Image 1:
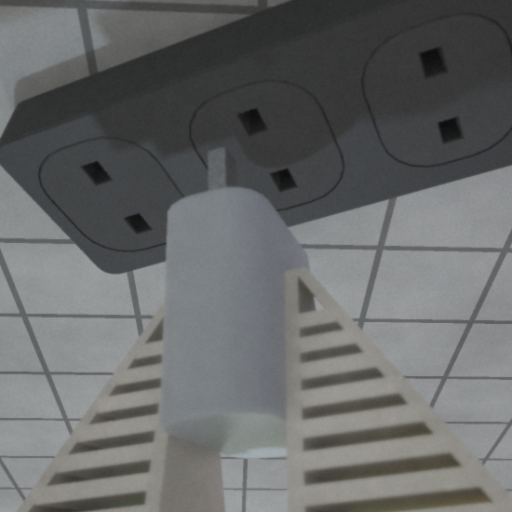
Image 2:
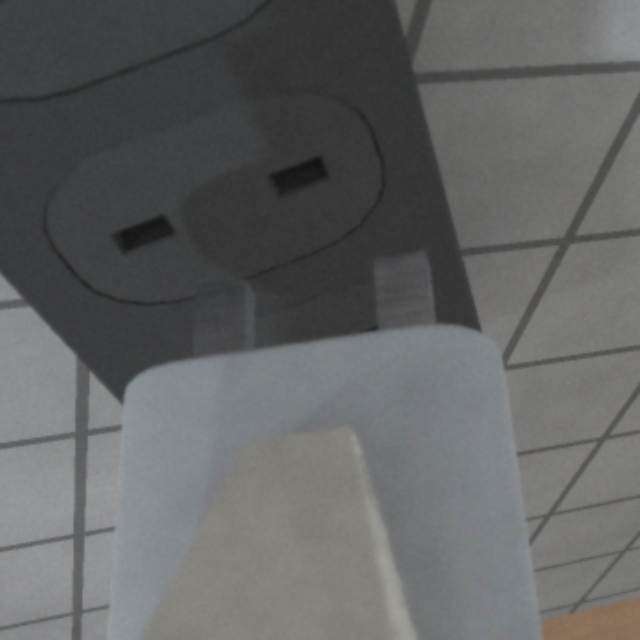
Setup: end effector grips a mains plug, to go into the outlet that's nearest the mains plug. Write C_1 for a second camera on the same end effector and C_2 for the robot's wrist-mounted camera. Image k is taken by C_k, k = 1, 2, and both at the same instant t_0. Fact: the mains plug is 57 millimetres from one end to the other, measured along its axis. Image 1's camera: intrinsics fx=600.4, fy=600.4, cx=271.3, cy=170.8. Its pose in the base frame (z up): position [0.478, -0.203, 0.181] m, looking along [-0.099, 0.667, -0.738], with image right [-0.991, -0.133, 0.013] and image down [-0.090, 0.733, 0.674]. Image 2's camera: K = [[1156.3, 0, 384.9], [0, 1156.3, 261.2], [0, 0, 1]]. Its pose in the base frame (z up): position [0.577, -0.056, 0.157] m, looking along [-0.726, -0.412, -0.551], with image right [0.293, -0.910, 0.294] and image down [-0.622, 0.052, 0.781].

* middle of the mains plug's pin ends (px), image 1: [241, 179]
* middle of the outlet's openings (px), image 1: [268, 152]
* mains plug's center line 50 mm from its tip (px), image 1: [250, 399]
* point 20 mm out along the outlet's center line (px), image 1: [269, 206]
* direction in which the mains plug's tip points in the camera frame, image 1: [-0.07, -0.82, 0.57]
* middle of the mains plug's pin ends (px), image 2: [312, 274]
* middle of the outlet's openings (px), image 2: [222, 206]
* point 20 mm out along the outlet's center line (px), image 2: [257, 328]
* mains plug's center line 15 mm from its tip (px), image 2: [316, 383]
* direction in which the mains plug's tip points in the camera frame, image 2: [-0.07, -0.82, 0.57]
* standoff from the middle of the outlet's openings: 0.018 m
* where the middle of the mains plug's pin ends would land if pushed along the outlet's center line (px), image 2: [277, 167]
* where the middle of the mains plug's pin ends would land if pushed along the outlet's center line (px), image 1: [242, 132]
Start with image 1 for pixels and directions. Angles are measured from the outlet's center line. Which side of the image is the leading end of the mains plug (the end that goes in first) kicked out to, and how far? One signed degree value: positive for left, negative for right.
3°
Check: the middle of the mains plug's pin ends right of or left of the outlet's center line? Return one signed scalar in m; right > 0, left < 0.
-0.007
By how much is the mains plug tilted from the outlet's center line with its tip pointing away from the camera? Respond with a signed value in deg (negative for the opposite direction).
-13
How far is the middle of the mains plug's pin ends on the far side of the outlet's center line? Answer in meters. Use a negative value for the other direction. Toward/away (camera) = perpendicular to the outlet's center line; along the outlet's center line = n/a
-0.007
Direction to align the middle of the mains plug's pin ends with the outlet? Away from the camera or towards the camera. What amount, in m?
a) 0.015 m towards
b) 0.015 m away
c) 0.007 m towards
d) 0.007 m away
d
